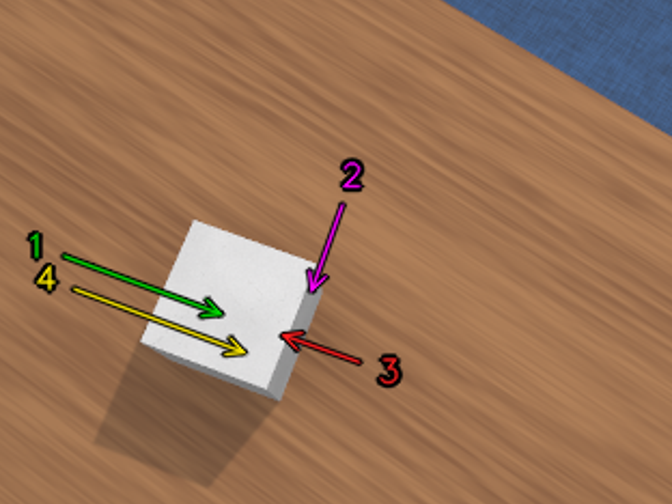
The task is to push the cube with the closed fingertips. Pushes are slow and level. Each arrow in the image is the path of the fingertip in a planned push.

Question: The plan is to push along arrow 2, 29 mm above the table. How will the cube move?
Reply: It slides, and turns clockwise by about 25° (seen from above).
